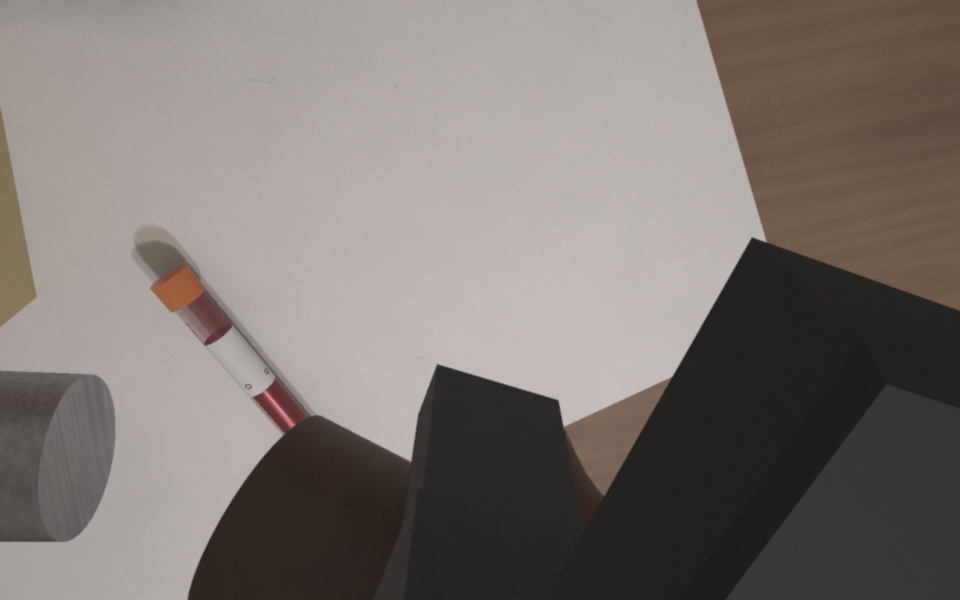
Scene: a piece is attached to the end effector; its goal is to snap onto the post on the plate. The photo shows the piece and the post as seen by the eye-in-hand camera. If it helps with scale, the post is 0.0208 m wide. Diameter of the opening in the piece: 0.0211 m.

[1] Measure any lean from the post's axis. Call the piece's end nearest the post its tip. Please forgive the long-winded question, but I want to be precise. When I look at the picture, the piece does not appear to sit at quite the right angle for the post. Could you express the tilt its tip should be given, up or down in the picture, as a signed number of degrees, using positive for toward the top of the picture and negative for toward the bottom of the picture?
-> -25°
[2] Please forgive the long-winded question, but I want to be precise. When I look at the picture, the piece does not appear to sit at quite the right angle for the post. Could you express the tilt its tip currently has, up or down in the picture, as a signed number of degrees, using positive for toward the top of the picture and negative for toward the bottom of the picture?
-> +25°
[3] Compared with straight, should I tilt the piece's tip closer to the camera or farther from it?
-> Closer to the camera.
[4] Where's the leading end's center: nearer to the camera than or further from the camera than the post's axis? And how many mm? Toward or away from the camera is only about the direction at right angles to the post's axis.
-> 0 mm
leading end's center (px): [263, 514]
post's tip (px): [81, 455]
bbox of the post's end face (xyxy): [38, 374, 115, 541]
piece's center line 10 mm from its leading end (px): [330, 550]
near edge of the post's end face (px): [42, 451]
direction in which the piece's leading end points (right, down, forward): [-0.90, -0.42, 0.14]
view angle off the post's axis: 68°
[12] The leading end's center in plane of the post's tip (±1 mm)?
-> no
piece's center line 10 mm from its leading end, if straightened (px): [342, 515]
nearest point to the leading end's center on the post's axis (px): [270, 459]
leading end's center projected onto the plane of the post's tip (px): [69, 512]
